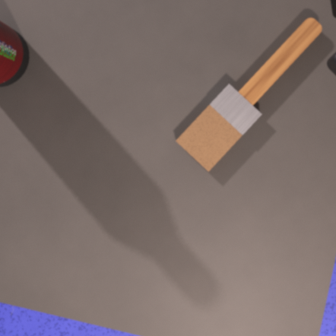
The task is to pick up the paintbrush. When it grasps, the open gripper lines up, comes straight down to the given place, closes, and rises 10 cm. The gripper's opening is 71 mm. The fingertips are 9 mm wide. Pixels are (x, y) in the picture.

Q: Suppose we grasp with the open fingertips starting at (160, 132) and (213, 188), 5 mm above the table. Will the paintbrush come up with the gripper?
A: No.
